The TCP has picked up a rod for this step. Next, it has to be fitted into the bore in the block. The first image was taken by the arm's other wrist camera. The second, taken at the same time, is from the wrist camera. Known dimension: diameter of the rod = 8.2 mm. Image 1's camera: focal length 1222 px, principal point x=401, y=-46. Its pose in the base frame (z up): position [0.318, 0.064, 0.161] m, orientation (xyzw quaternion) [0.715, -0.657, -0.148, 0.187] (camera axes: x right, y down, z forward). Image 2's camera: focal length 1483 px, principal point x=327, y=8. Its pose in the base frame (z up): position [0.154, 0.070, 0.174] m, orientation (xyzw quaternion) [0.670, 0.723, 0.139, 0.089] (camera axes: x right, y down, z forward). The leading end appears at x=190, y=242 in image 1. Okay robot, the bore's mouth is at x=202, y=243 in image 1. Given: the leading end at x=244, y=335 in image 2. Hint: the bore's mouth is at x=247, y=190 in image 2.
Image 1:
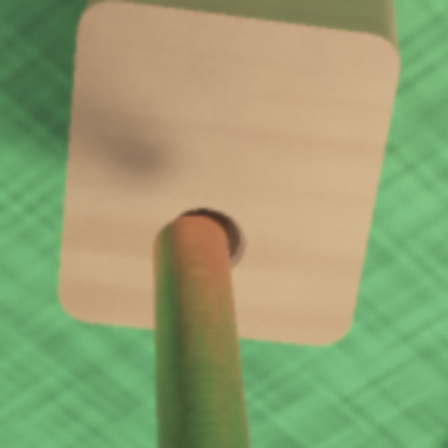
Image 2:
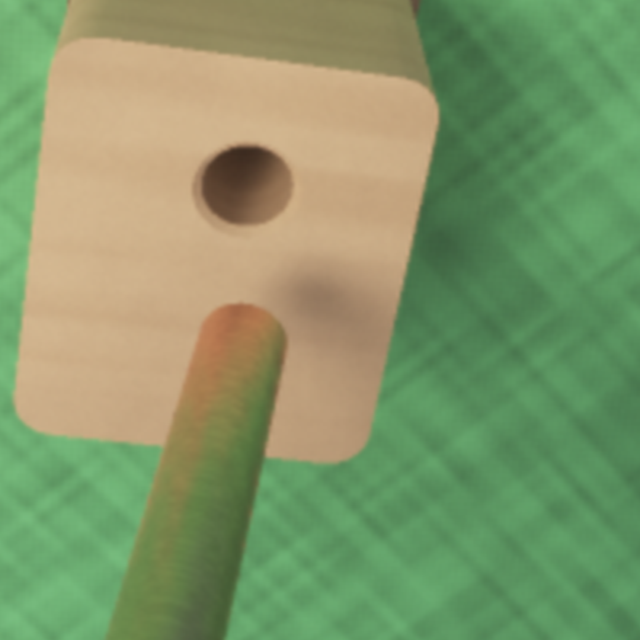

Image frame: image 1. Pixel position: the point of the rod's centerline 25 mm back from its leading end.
x=200, y=402

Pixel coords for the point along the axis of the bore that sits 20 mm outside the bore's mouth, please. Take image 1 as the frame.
x=183, y=356

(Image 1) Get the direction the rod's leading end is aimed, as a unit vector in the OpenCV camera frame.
[-0.19, -0.38, 0.90]

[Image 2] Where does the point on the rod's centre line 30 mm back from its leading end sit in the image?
x=181, y=578

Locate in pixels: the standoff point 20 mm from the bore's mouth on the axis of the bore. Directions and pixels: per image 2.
x=246, y=309

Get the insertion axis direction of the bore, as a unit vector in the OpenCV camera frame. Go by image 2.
[-0.05, -0.39, 0.92]

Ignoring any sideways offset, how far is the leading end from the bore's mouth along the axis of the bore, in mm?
11.4 mm

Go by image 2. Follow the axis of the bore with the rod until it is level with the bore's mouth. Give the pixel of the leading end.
x=245, y=266

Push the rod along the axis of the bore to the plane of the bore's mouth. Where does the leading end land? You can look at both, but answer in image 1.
x=201, y=183

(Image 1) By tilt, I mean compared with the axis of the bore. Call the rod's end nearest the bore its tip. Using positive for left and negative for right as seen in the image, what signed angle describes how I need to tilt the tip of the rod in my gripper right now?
-8°

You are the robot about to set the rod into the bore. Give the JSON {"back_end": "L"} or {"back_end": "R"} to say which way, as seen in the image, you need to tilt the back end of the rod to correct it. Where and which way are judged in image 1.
{"back_end": "L"}

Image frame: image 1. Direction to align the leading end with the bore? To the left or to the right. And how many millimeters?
Right, 1.4 mm

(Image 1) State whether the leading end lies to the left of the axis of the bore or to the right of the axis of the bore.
Left

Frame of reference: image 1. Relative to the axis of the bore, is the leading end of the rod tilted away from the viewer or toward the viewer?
Away

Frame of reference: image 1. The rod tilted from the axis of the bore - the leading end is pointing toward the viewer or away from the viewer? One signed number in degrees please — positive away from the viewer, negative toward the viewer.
2

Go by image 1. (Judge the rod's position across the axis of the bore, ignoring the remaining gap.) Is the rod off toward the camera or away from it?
toward

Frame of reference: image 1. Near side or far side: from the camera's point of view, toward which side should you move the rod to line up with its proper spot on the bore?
Far side
